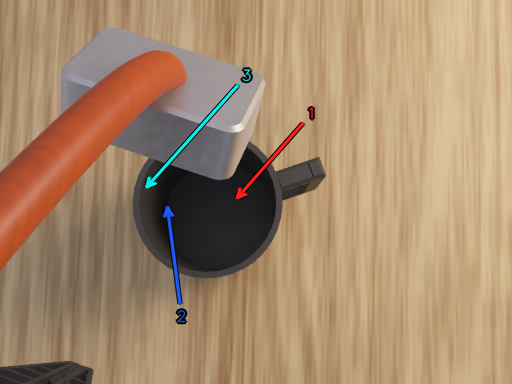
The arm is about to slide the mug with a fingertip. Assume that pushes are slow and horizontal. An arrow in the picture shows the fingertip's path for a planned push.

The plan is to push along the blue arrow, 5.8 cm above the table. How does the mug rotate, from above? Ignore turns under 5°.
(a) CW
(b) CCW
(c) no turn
a
